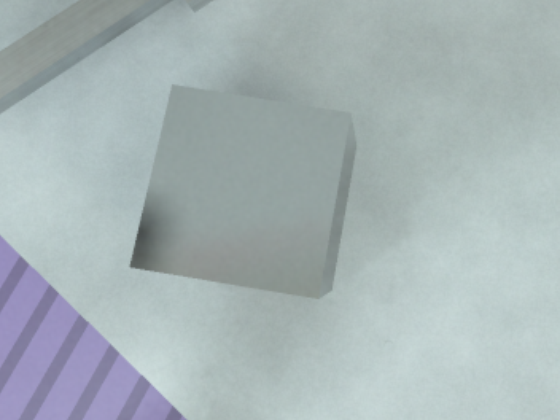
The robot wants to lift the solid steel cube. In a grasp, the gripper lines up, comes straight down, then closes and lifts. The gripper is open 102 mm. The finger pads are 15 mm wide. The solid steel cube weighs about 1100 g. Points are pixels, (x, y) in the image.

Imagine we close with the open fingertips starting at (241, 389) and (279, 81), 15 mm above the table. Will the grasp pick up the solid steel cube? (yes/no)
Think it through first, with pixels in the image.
Way in: clear.
The fingers overlap it by 37 mm from their tips.
Width at the pads: 52 mm
Once gripped, the pads press on it head-on.
Weight: about 1100 g
Center of mass: (259, 197), 1 mm horizontally from the middle of where it's gripped
The pads can hold that.
Answer: yes
